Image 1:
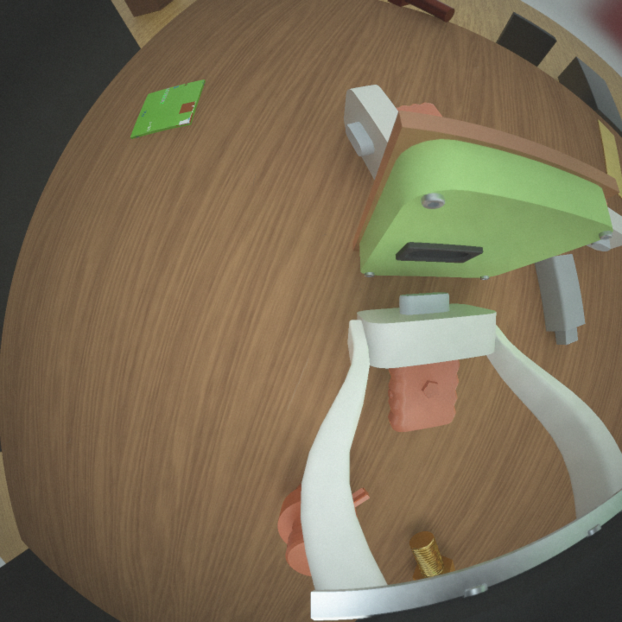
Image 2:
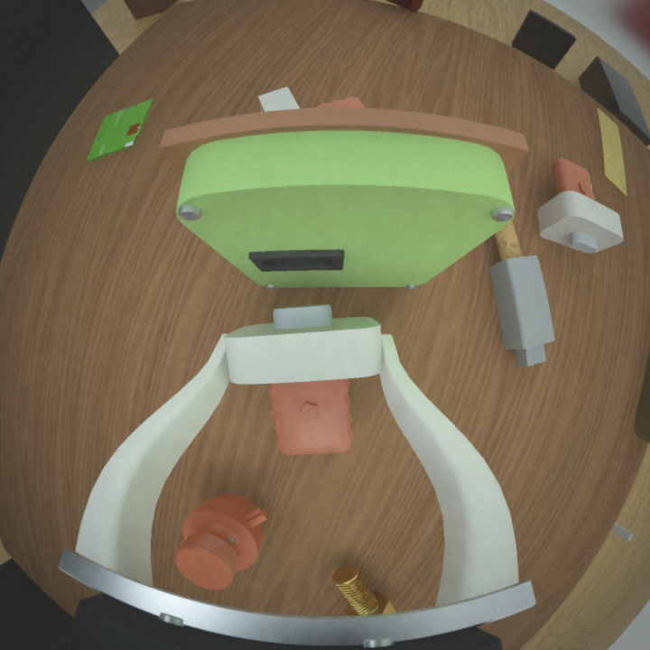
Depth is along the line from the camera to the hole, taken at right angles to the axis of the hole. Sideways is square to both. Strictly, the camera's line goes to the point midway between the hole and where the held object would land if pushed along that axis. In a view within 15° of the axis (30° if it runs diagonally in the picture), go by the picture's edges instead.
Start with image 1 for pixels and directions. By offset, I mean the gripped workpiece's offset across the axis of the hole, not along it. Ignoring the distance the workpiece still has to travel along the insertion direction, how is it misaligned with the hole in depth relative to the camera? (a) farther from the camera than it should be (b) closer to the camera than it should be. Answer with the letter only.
a
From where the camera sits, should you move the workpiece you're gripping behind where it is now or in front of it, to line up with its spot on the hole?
In front
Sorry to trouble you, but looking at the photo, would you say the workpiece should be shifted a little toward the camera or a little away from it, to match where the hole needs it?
toward
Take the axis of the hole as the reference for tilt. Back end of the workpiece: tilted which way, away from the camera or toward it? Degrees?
Away from the camera, 11.7°
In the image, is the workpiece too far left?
Yes
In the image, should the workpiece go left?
No
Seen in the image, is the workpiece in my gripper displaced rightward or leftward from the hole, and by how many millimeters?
Leftward, 6.7 mm
